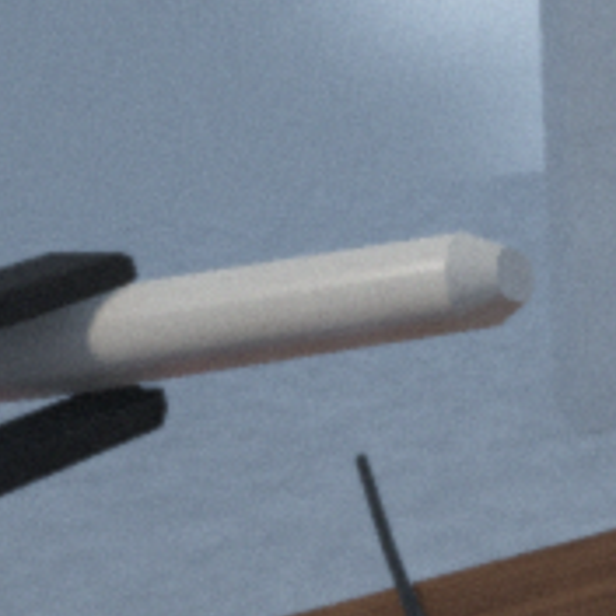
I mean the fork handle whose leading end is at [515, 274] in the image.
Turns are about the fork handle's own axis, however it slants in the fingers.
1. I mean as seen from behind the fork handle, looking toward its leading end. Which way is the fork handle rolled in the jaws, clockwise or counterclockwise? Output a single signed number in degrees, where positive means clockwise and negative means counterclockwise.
-26
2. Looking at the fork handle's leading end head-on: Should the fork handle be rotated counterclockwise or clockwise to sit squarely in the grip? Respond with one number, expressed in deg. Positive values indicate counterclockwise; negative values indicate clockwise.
26
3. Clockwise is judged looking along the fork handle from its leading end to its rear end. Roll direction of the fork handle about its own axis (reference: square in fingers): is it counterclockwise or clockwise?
clockwise
